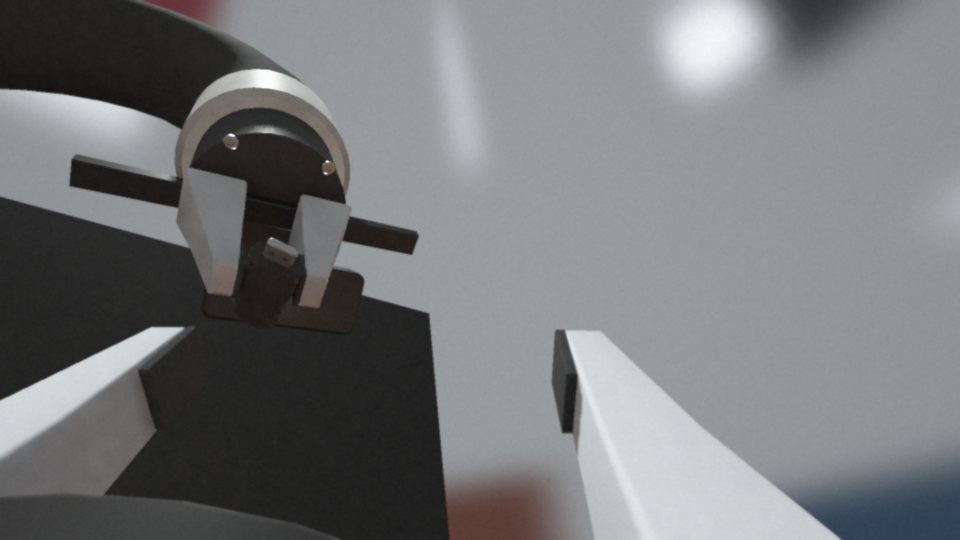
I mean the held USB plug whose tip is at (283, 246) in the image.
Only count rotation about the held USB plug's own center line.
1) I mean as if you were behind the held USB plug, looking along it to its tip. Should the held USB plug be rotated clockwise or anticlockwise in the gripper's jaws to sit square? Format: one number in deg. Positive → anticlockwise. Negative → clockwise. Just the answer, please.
-19

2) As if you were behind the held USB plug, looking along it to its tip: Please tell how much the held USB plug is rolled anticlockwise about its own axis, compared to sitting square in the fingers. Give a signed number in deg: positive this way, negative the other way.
19

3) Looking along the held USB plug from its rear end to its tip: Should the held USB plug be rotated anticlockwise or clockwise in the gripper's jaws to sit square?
Clockwise
